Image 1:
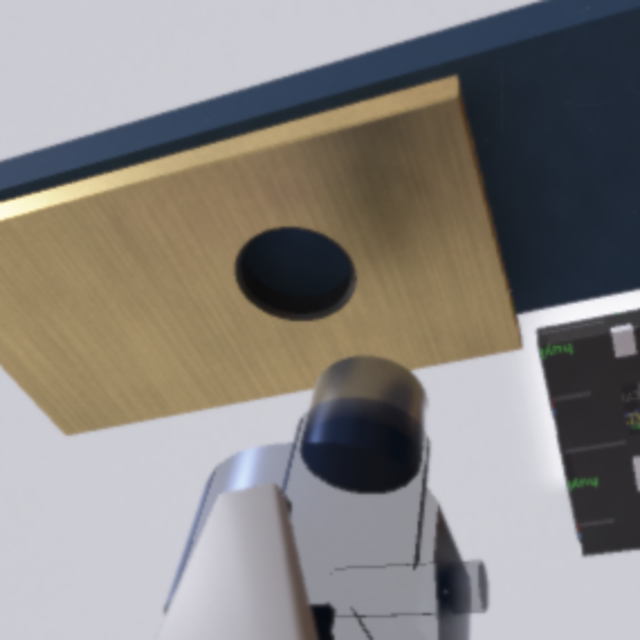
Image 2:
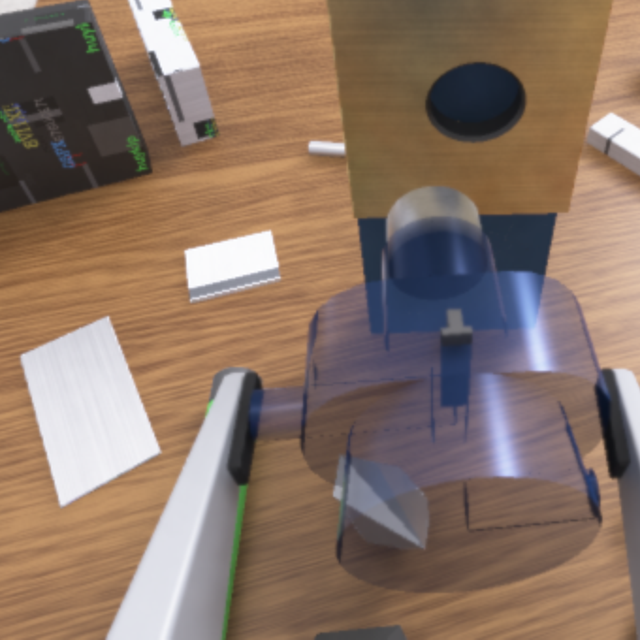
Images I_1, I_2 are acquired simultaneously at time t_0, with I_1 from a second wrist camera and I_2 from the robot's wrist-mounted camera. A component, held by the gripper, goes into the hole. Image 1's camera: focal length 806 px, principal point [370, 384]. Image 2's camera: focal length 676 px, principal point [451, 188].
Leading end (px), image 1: [371, 394]
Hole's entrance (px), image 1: [295, 276]
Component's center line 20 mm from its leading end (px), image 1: [354, 488]
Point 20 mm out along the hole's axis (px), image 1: [283, 353]
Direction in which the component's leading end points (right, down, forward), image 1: [0.13, -0.72, 0.68]
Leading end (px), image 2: [432, 219]
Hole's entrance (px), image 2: [476, 104]
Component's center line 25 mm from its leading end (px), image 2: [443, 311]
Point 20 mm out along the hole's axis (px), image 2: [483, 165]
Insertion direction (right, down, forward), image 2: [-0.05, -0.71, 0.70]
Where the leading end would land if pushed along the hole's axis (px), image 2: [429, 146]
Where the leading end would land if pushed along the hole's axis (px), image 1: [375, 304]
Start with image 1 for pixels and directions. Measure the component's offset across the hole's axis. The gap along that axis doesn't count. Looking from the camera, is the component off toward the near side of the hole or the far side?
Far side
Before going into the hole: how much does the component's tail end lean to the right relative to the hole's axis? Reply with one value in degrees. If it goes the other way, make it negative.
-5
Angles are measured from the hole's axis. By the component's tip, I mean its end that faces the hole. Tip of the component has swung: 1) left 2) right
2
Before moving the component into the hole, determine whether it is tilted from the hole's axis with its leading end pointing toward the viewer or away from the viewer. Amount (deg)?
1° away
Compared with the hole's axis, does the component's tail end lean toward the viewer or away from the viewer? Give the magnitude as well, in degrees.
1° toward
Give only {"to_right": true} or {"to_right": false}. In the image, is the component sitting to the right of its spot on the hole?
{"to_right": true}
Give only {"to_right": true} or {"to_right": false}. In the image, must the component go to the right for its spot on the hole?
{"to_right": false}
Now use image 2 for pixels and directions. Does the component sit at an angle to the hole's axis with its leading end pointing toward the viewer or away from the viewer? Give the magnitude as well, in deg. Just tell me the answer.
4° away
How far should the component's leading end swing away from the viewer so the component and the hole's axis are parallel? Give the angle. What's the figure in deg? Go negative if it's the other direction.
-4
